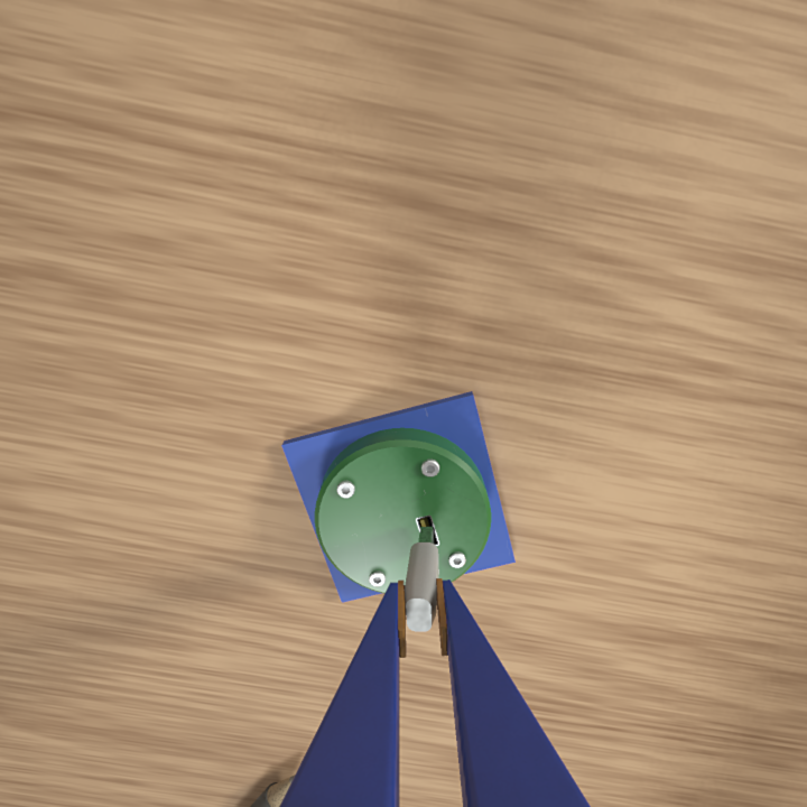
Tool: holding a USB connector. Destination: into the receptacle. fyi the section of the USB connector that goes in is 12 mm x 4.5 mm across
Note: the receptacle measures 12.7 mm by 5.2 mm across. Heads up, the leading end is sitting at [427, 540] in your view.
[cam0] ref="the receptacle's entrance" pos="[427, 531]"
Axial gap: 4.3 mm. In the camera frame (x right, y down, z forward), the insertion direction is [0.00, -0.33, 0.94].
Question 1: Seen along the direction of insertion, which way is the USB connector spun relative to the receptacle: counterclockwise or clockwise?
It's spun clockwise.
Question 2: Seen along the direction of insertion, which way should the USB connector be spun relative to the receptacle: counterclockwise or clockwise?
It should be spun counterclockwise.
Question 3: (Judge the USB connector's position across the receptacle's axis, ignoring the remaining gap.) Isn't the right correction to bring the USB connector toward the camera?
Yes
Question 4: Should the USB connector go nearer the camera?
Yes
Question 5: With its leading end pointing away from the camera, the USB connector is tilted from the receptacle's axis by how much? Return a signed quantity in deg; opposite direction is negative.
-2
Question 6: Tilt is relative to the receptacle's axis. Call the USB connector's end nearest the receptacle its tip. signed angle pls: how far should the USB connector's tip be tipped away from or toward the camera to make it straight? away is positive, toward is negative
+2°
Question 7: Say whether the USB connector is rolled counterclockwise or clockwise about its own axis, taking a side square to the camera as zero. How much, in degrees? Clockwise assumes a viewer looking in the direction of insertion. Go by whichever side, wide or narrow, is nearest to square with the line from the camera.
Counterclockwise, 7°
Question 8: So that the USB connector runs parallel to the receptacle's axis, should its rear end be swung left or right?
Right
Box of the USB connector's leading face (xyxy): [420, 526, 433, 554]
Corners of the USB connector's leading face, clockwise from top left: [420, 526], [432, 526], [433, 554], [421, 554]
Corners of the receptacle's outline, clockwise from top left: [416, 518], [430, 515], [438, 544], [425, 547]
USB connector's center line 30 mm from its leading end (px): [420, 596]
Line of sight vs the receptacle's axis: 32°
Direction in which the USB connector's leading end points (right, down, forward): [0.10, -0.37, 0.92]
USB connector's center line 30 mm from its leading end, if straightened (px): [430, 593]
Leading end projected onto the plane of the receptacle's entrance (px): [426, 534]
